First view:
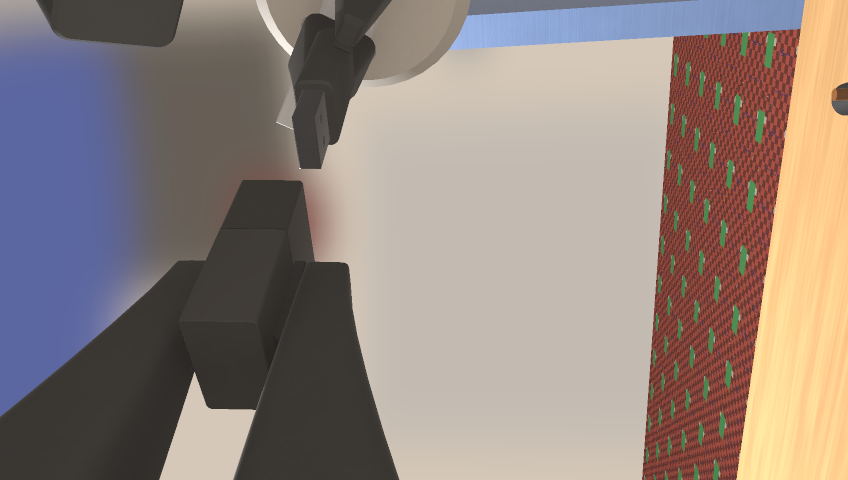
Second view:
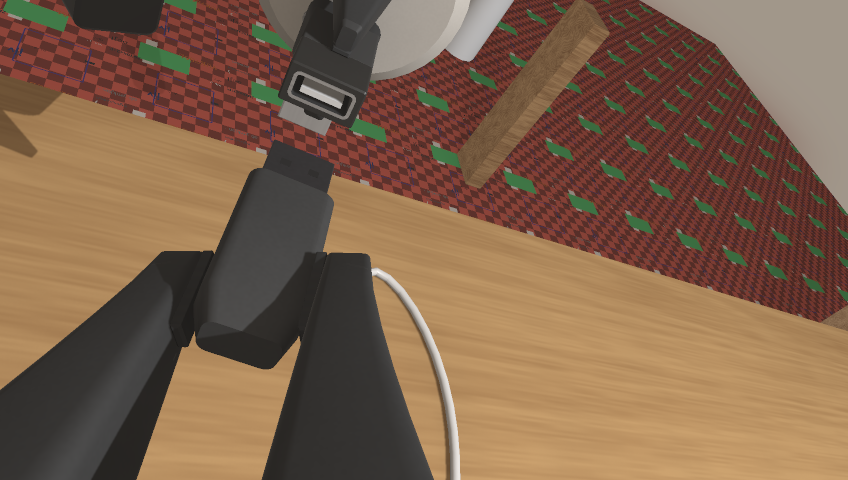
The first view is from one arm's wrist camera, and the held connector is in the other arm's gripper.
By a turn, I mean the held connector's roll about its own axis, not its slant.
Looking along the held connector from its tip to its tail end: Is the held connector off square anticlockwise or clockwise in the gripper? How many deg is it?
Anticlockwise, 27°
